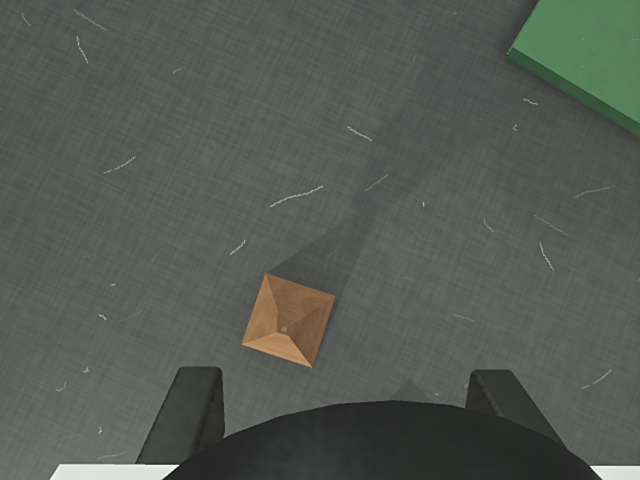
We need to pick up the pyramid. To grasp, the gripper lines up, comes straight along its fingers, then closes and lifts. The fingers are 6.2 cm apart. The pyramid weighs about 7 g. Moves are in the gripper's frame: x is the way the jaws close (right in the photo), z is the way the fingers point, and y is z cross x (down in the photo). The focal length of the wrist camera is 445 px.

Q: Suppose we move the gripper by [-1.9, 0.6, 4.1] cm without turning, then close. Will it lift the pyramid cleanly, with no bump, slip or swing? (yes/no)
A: yes

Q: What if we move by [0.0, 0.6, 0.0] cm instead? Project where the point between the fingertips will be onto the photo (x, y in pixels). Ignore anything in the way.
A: [344, 416]

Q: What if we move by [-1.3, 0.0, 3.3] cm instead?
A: [298, 331]
